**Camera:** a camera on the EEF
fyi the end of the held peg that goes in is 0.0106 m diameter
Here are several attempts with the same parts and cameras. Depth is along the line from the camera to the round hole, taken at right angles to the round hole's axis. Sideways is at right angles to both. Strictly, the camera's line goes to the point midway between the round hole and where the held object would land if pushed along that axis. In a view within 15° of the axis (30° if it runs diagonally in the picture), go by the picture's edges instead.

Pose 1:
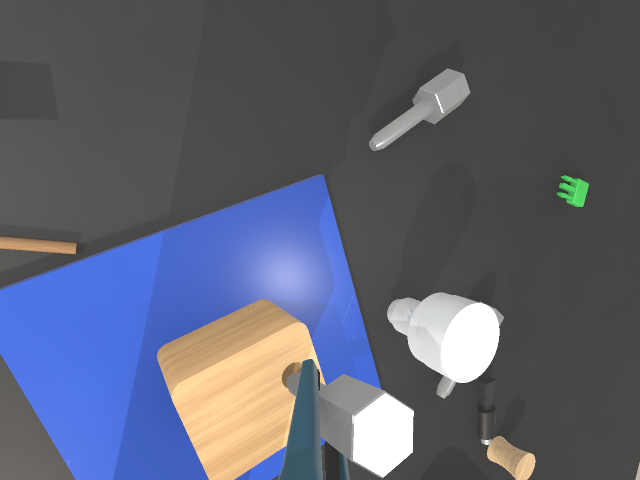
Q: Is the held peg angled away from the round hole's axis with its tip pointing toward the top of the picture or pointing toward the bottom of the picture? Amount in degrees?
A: down, 6°
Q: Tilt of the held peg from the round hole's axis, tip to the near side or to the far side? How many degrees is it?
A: far side, 13°
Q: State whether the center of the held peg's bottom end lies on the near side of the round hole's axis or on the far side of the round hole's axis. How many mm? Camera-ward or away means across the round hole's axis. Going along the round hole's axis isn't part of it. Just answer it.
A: 0.0 mm
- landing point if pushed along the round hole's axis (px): (291, 379)

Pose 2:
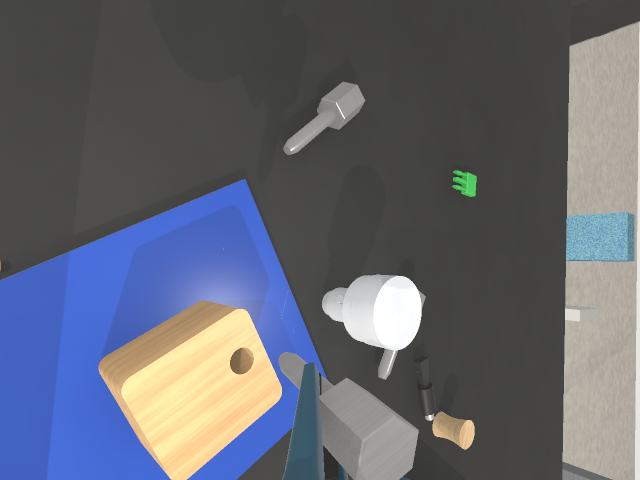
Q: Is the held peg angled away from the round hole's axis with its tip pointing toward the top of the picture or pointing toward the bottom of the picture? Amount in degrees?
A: up, 12°
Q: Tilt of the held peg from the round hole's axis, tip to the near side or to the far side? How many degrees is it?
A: far side, 5°
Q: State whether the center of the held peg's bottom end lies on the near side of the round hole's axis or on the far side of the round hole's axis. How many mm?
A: far side, 5.3 mm
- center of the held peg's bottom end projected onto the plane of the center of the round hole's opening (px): (256, 348)

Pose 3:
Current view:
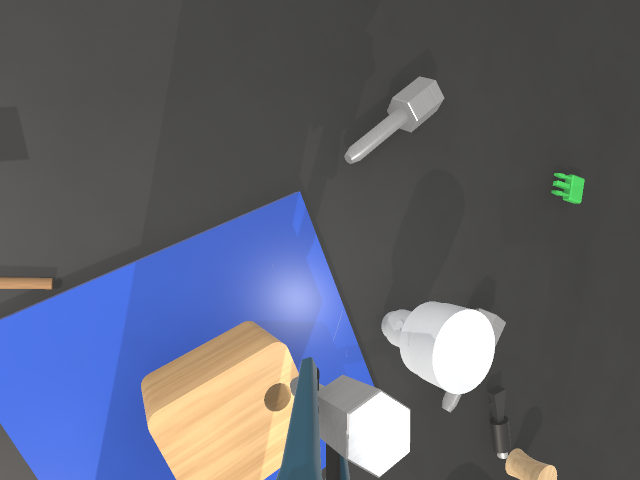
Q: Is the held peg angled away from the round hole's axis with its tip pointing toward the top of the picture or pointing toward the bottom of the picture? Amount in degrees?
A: down, 4°
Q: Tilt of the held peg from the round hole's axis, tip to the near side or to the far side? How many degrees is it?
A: far side, 11°
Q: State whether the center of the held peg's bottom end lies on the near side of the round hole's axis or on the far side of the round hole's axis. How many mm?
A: far side, 2.6 mm
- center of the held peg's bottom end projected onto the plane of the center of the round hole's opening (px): (296, 383)

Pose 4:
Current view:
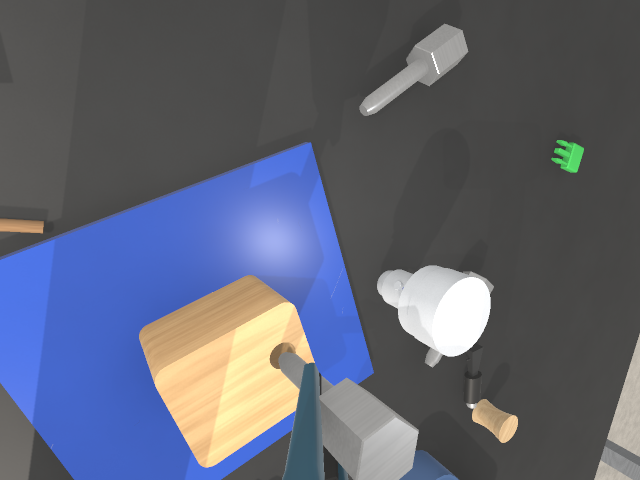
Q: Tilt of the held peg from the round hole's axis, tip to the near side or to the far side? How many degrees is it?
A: far side, 5°
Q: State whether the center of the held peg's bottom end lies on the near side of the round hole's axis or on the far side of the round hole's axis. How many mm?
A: far side, 1.7 mm
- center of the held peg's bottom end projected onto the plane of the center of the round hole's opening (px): (284, 358)

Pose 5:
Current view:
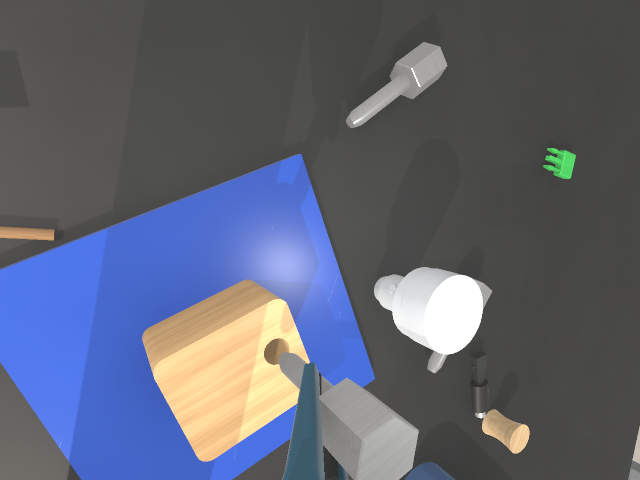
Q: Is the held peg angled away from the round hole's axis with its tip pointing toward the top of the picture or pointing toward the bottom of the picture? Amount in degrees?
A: 0°
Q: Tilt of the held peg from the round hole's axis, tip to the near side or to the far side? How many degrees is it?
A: 0°
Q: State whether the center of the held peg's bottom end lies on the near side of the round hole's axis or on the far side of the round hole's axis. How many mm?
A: 0.0 mm
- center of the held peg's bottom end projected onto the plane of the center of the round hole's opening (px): (276, 351)
